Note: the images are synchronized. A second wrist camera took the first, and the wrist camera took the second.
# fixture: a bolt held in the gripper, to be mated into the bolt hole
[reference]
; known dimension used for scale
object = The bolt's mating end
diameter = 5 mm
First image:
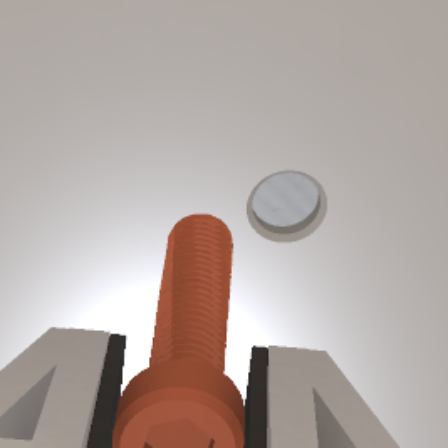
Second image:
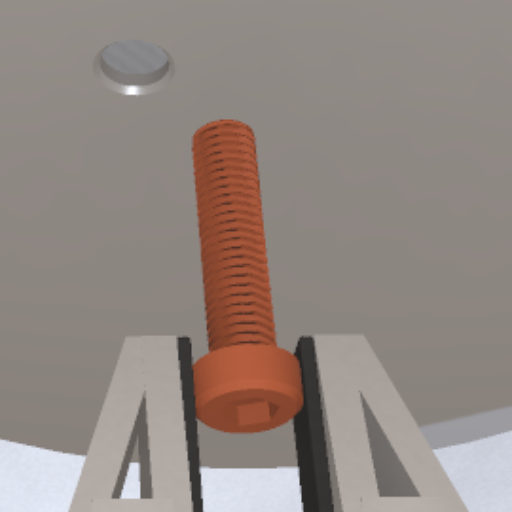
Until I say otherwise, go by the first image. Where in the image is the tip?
x=200, y=241
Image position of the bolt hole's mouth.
x=287, y=206
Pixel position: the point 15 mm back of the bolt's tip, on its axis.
x=187, y=357
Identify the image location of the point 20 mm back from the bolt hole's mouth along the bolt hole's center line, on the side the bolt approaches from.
x=320, y=354
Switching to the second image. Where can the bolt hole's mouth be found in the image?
x=133, y=68
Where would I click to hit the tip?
x=222, y=137
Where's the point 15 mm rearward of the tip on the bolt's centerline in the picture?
x=238, y=301
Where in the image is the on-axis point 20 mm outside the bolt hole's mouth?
x=116, y=276
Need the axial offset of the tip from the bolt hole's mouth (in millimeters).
6 mm
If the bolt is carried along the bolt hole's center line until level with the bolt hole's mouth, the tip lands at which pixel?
x=225, y=76
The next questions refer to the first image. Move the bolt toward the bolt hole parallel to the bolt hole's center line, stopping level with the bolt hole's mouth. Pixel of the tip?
x=196, y=201
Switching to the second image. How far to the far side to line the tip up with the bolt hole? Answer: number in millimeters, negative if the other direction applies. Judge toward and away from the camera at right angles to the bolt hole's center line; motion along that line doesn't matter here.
-1
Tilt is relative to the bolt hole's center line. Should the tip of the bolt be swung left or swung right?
It should be swung right.
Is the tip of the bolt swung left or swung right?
It's swung left.
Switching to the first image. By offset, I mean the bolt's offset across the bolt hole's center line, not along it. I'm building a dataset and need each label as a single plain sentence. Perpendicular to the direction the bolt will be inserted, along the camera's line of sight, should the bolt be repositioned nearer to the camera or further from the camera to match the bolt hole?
It should be repositioned further from the camera.
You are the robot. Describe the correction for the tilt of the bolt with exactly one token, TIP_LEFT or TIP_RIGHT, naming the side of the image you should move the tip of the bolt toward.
TIP_LEFT
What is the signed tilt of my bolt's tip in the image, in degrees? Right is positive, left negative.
6°
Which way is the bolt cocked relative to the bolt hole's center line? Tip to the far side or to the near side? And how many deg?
far side, 2°
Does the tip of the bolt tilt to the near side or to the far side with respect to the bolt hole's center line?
far side
